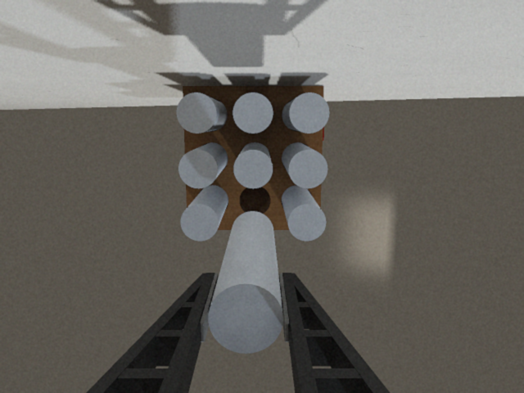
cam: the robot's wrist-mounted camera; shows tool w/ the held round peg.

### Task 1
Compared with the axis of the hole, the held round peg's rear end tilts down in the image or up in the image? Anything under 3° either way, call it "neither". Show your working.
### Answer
Tip at (252, 231)
50 mm back along its center line: (250, 263)
If it were straight, that would be at (250, 263)
The difference has a component of 0.0 px down in the image
At about 2.24 px/mm, that's 0.0 / 2.24 = 0.0 mm
Its rear end leans asin(0.0 / 50) = 0° that way
Answer: neither
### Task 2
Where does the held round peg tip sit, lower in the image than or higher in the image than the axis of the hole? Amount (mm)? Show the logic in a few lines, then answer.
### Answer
Tip at (252, 231), hole at (254, 200)
Gap along the axis ≈ 89.2 mm
Pushed straight in, it lands at (255, 199)
Its miss has a component of 0.7 px up in the image
Scale that way ≈ 1.28 px/mm
Offset = 0.7 / 1.28 = 0.5 mm
Answer: higher, 0.5 mm
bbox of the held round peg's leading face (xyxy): [231, 211, 273, 251]
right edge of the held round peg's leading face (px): (273, 231)
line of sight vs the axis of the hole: 11°
